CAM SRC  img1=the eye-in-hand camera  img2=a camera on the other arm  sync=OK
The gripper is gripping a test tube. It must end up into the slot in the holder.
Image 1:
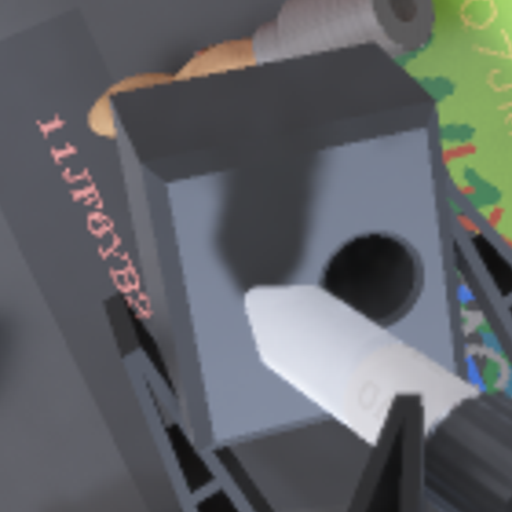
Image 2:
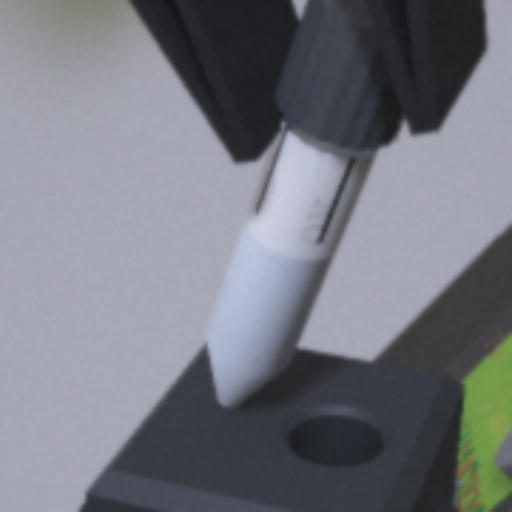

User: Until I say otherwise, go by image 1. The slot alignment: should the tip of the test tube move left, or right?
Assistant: Right
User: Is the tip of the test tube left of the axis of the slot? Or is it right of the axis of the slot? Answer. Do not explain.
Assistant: Left
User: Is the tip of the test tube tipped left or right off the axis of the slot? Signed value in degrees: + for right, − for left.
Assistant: -19
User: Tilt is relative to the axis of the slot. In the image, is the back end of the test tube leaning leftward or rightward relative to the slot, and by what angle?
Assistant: Rightward, 19°
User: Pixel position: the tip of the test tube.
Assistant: (254, 298)
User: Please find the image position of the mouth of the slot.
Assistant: (372, 281)
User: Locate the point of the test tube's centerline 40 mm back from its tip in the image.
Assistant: (461, 444)
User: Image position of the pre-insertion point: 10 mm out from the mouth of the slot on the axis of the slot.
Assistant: (395, 314)
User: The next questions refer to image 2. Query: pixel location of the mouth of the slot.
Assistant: (336, 434)
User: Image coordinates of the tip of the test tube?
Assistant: (228, 400)
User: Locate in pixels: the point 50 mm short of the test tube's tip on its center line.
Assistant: (363, 43)
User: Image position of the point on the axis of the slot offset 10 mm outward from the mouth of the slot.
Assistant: (340, 361)
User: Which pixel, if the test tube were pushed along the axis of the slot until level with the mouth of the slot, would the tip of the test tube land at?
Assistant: (228, 404)
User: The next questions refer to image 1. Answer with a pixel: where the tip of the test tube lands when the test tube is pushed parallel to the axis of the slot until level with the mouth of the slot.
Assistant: (253, 296)
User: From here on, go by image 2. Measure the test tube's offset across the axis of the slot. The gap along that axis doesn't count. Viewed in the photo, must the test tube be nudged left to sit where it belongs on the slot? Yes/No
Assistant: No
